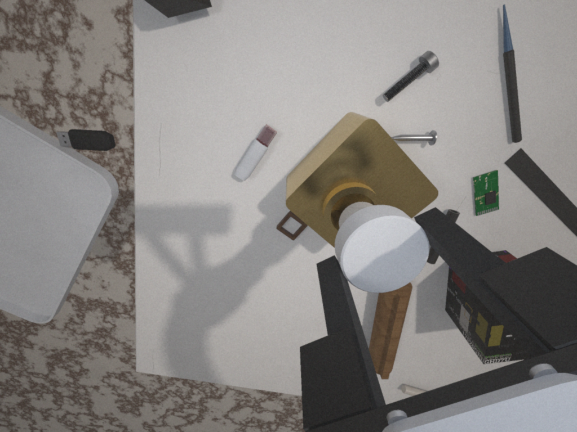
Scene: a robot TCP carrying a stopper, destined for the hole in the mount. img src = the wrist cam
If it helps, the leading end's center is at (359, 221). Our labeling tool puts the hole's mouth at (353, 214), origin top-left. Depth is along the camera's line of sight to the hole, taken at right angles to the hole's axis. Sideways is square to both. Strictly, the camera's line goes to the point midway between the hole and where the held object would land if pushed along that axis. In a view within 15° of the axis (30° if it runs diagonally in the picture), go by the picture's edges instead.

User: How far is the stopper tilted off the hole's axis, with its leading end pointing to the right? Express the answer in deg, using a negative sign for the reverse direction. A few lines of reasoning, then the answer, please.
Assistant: Leading end at (359, 221)
30 mm back along its center line: (374, 242)
If it were straight, that would be at (372, 244)
The difference has a component of 3.3 px to the right
At about 1.83 px/mm, that's 3.3 / 1.83 = 1.8 mm
Its tail end leans asin(1.8 / 30) = 3° that way, so its leading end points to the left
Answer: -3

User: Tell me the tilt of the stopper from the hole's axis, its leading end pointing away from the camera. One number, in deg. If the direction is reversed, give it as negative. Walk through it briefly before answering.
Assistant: Leading end at (359, 221)
30 mm back along its center line: (374, 242)
If it were straight, that would be at (372, 244)
The difference has a component of 0.7 px nearer to the camera
At about 1.49 px/mm, that's 0.7 / 1.49 = 0.5 mm
Its tail end leans asin(0.5 / 30) = 1° that way, so its leading end points further from the camera
Answer: 1

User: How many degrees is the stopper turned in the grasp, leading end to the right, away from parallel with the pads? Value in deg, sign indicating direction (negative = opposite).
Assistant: -3

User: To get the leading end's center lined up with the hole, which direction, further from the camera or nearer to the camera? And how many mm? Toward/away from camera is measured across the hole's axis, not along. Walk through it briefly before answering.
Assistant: Leading end at (359, 221), hole at (353, 214)
Gap along the axis ≈ 19.5 mm
Pushed straight in, it lands at (353, 209)
Its miss has a component of 4.9 px nearer to the camera
Scale that way ≈ 1.21 px/mm
Offset = 4.9 / 1.21 = 4.0 mm
Answer: 4.0 mm further

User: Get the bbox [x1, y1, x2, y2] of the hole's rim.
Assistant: [330, 193, 376, 234]

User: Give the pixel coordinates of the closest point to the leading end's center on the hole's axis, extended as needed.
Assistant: (359, 227)

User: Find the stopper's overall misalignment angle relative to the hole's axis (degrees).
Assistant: 4
